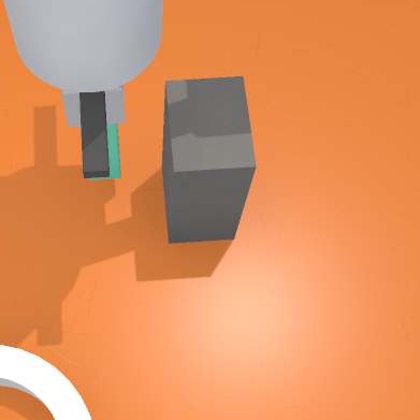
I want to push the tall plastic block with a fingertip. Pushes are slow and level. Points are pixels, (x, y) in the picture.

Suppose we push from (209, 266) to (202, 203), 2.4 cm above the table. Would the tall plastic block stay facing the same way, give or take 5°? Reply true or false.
true

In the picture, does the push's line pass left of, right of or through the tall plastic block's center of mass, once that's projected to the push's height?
Through it

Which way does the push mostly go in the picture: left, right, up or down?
up
